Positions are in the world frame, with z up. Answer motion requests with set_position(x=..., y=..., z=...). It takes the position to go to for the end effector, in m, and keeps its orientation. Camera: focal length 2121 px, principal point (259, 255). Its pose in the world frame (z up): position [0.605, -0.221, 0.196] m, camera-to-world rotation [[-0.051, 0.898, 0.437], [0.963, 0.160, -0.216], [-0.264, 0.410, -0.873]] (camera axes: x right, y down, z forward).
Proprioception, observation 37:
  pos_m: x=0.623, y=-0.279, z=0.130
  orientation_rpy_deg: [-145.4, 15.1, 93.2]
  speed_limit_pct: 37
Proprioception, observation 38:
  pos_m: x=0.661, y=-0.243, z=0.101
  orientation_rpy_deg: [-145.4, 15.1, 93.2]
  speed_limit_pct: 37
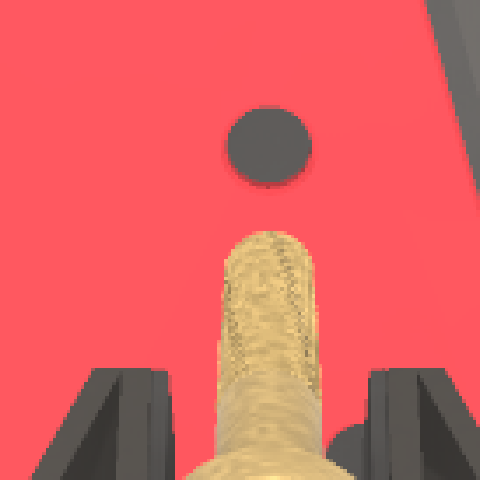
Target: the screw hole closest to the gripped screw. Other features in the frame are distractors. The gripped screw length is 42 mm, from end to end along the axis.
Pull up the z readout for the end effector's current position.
0.101
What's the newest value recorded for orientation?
[-145.4, 15.1, 93.2]
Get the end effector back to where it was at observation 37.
set_position(x=0.623, y=-0.279, z=0.130)
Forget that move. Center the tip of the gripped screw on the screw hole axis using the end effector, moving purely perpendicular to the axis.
set_position(x=0.661, y=-0.243, z=0.101)
